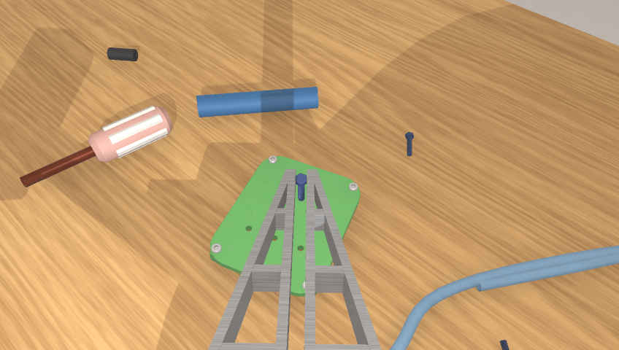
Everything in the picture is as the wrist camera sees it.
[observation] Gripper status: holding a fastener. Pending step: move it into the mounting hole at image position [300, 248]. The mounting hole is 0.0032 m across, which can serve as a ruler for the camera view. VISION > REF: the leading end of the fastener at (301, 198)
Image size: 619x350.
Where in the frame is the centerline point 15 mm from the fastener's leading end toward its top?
(301, 180)

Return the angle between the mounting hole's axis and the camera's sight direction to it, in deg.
30 degrees

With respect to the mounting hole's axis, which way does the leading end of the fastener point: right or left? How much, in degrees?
0 degrees

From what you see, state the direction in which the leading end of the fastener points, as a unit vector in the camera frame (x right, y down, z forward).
[-0.01, 0.53, 0.85]

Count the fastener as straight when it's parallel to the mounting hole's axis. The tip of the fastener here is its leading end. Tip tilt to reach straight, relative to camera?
7° toward the camera.

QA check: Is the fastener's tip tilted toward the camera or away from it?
The tip is tilted 7° away from the camera.

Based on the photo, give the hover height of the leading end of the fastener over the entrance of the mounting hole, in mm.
32 mm

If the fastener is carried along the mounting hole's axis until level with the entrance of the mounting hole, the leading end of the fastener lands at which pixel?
(301, 237)

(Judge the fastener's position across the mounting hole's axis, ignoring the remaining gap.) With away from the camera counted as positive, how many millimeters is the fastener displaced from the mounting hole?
6 mm
